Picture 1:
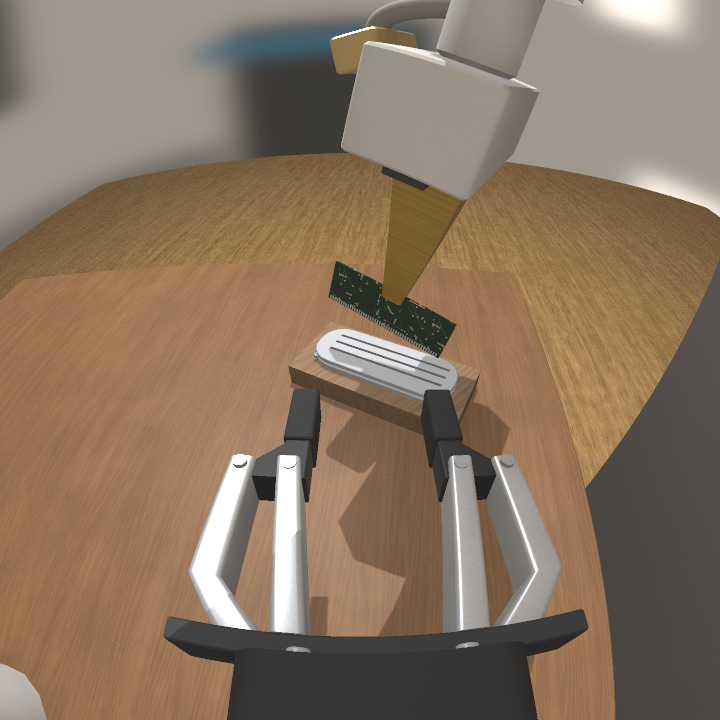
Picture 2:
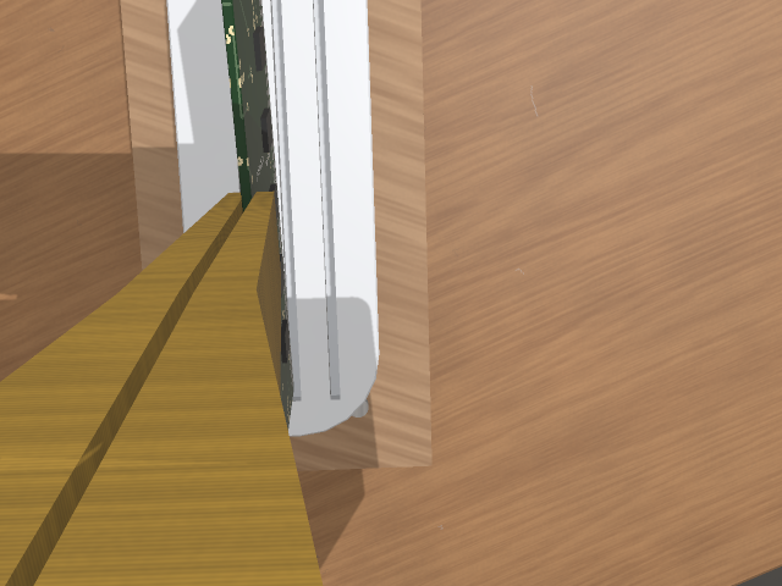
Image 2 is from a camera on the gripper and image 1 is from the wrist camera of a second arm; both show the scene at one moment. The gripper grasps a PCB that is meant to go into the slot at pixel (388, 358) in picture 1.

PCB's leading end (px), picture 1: (382, 326)
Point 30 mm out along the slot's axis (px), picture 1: (389, 328)
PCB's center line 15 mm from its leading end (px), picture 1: (387, 312)
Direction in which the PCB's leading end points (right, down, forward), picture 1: [-0.21, 0.63, 0.75]
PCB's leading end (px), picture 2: (272, 174)
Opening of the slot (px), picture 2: (285, 193)
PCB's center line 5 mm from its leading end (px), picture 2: (269, 182)
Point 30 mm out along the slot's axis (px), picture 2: (272, 204)
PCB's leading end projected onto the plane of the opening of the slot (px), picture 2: (285, 167)
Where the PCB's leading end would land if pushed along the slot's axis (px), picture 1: (381, 356)
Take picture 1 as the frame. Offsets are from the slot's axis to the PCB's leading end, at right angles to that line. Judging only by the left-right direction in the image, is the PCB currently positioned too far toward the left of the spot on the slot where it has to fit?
Yes
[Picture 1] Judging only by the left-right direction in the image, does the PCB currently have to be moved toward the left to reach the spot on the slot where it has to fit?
No
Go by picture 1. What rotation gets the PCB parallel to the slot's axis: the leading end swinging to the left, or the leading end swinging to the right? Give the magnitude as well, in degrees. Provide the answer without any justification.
14 deg right
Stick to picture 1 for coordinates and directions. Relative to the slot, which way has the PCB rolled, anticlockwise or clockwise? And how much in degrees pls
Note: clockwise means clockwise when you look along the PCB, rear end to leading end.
0 deg
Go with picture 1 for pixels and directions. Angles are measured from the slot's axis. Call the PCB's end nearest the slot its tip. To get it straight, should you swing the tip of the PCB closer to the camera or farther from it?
closer
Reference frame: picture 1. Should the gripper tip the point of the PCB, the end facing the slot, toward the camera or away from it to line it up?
Toward the camera
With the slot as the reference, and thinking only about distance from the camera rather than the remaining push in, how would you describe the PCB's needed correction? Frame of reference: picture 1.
Closer to the camera
